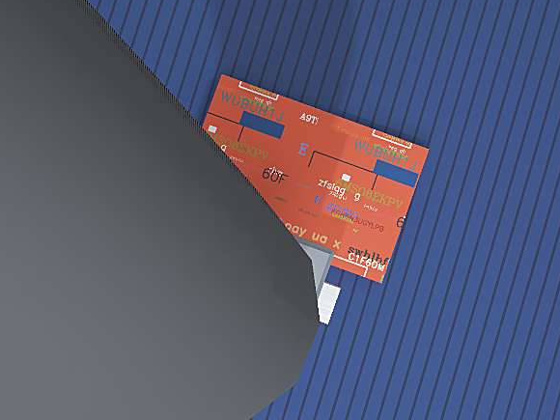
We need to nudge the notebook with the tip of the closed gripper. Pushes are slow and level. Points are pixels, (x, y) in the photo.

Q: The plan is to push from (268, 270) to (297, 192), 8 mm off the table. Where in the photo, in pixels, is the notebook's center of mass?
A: (300, 178)

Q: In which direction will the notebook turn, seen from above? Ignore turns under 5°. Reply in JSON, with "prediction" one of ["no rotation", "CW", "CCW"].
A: {"prediction": "no rotation"}
